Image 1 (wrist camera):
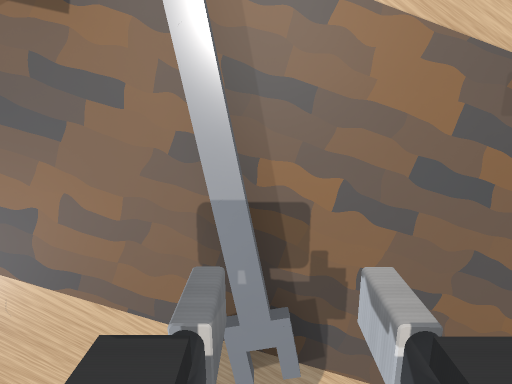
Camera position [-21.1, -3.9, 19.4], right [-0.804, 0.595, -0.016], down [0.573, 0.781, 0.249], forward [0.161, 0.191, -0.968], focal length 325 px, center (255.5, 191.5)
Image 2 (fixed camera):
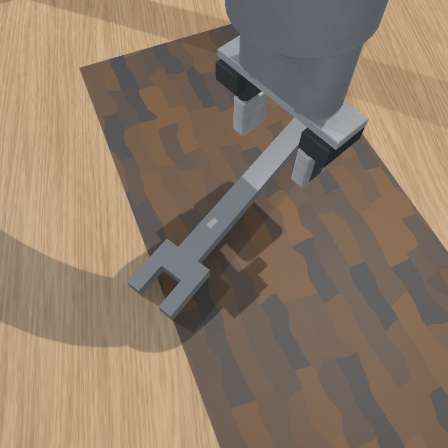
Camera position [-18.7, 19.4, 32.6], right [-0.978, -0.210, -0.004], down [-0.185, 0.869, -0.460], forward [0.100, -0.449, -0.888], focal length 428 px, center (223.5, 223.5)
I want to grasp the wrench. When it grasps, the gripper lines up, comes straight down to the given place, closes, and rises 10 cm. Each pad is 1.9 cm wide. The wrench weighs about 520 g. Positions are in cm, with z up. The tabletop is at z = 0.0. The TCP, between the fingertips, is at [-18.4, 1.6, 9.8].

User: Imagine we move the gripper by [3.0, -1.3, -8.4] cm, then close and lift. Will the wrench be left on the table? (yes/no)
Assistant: yes

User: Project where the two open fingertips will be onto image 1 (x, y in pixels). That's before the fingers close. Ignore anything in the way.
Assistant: [187, 227] and [261, 227]

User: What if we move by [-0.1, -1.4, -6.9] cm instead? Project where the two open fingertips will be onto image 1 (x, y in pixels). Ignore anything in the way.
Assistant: [224, 201] and [308, 201]

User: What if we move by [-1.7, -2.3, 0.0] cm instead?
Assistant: [222, 214] and [365, 214]

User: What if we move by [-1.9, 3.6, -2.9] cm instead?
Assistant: [318, 294] and [421, 295]

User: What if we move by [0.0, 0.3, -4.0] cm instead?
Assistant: [238, 250] and [336, 250]
